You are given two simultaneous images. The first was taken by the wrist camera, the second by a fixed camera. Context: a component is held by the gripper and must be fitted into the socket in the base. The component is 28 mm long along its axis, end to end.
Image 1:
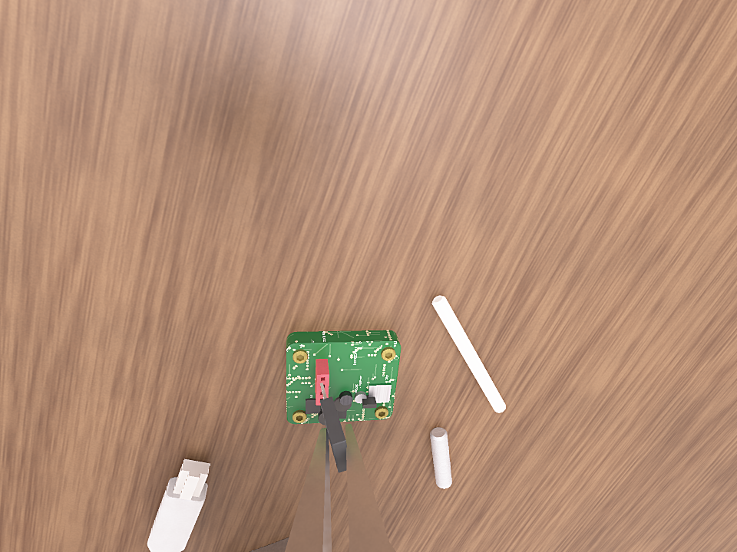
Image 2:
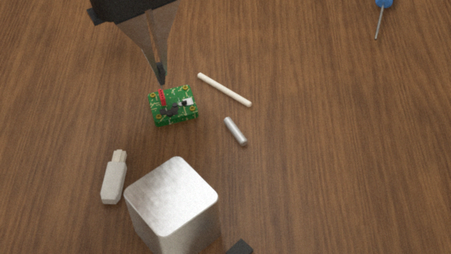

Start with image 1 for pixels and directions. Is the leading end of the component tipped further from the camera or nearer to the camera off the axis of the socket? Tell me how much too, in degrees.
nearer, 5°
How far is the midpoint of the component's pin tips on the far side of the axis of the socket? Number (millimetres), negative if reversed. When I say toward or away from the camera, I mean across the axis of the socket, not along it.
-5
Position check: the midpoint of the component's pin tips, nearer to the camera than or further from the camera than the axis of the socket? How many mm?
nearer, 5 mm
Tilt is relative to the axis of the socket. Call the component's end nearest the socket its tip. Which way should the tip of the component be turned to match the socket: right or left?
Right
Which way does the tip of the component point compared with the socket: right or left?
Left
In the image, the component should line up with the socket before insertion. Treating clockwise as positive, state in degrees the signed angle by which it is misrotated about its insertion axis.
-11°
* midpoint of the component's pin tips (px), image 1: x=323, y=393
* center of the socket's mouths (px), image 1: x=322, y=390
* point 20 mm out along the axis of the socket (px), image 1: x=325, y=428
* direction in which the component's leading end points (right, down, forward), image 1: [-0.29, -0.50, 0.81]
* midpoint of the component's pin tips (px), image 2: x=159, y=86
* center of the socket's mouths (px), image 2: x=161, y=94
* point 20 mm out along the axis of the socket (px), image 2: x=159, y=80
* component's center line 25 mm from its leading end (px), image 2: x=160, y=69
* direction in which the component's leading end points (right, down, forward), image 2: [-0.13, 0.62, 0.78]
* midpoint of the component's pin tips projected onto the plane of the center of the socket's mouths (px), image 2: x=160, y=91
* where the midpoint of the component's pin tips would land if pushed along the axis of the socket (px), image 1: x=322, y=380
